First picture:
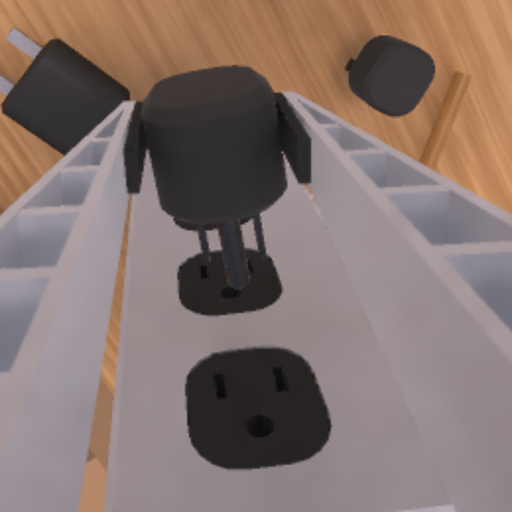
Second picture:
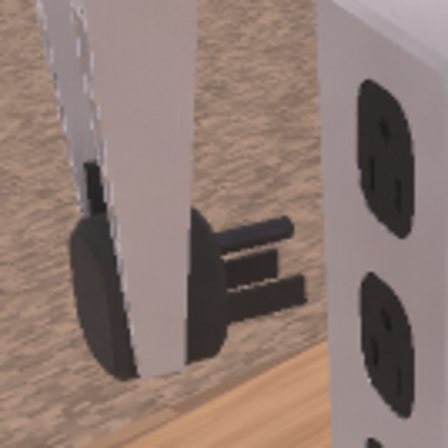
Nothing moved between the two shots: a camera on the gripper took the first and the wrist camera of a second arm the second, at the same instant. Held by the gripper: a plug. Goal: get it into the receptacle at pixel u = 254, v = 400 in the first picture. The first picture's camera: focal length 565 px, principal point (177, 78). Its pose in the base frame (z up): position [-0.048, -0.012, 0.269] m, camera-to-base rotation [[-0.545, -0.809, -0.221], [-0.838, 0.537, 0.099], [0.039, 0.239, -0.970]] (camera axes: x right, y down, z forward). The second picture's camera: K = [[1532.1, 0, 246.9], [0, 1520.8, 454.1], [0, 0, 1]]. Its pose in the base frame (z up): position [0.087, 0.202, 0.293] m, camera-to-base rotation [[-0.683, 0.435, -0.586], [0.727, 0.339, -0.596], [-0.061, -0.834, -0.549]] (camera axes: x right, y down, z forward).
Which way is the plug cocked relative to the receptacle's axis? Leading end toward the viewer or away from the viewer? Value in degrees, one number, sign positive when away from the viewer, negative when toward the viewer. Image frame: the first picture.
0
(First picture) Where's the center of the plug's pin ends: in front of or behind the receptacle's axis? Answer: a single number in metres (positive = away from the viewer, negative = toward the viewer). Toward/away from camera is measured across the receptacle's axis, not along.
0.0160
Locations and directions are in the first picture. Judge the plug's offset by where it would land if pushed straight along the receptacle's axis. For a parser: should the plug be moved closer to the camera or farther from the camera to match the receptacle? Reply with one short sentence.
It should be moved closer to the camera.
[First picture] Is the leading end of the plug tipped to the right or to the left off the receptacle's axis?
Right
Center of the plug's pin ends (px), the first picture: (236, 267)
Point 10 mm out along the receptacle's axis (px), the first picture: (250, 358)
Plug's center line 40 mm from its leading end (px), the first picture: (205, 96)
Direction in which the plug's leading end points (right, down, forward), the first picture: [0.18, 0.95, 0.24]
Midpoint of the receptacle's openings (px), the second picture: (384, 160)
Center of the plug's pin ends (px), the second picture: (291, 252)
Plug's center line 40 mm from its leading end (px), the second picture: (103, 300)
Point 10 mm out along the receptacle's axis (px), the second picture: (337, 169)
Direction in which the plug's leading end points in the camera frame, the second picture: [0.91, -0.27, 0.31]
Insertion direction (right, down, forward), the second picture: [0.94, -0.24, 0.26]
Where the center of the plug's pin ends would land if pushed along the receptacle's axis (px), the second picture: (384, 232)
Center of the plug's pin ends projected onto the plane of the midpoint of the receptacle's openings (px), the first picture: (244, 345)
